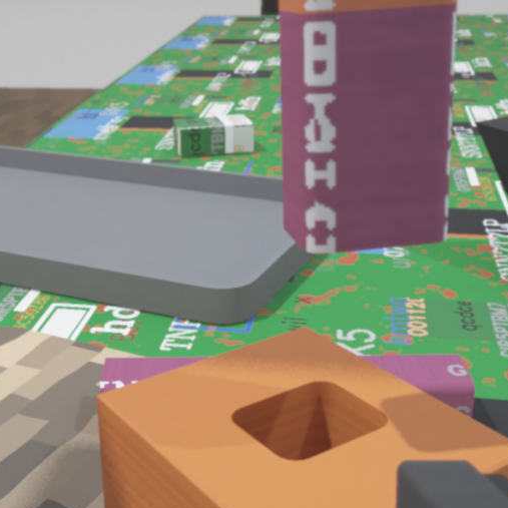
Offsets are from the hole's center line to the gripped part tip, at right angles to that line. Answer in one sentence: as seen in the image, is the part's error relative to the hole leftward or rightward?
Its error is rightward.
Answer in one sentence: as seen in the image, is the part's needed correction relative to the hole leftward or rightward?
Its needed correction is leftward.
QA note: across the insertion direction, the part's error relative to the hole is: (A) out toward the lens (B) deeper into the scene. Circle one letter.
A
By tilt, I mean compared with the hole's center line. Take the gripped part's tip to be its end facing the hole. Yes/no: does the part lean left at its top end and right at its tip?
yes
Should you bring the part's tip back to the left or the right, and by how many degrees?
The left, 3°
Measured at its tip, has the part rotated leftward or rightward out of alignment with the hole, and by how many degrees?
Rightward, 3°
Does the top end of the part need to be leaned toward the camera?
Yes
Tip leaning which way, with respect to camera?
Toward the camera.
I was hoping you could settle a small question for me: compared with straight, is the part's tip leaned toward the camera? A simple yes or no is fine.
Yes
